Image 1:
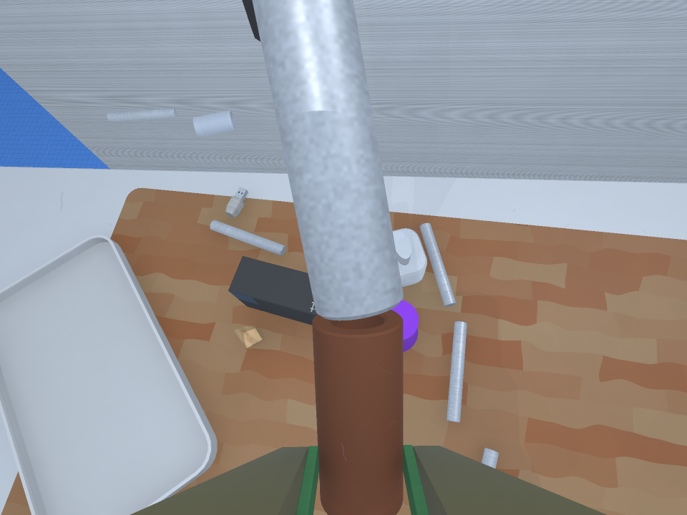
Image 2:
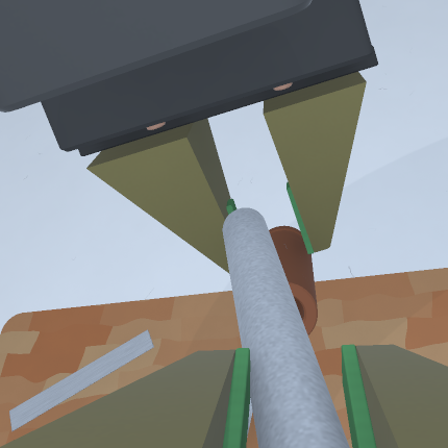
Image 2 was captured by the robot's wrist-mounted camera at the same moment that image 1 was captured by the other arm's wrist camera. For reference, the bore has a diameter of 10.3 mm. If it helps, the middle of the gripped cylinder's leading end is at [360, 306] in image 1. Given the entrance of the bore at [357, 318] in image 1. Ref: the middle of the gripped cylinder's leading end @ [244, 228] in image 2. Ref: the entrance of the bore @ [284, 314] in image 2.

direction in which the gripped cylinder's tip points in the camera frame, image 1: [0.19, 0.97, 0.14]
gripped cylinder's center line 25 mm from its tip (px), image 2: [257, 277]
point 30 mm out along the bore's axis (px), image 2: [284, 392]
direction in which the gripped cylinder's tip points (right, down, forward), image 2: [-0.16, -0.13, 0.98]
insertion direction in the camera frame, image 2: [0.00, -0.14, 0.99]
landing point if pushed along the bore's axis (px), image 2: [247, 209]
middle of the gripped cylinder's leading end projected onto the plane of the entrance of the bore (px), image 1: [362, 402]

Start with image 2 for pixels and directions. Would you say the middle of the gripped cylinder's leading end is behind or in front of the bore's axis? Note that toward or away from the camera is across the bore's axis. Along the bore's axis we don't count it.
in front

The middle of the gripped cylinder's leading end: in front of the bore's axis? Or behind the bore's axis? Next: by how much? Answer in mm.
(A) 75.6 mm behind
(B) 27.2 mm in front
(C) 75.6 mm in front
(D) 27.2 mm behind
B

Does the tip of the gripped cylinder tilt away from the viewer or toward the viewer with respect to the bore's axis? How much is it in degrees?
1° away

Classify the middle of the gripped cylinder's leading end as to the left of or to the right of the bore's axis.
left

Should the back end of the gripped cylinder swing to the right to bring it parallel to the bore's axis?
no

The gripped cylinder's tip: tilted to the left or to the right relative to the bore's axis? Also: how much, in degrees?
9° left

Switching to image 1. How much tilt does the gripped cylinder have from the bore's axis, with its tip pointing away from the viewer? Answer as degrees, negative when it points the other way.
-3

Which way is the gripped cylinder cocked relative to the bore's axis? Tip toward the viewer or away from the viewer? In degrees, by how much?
3° toward

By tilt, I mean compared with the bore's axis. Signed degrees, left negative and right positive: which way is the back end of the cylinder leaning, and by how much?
-9°

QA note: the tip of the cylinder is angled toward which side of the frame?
Right
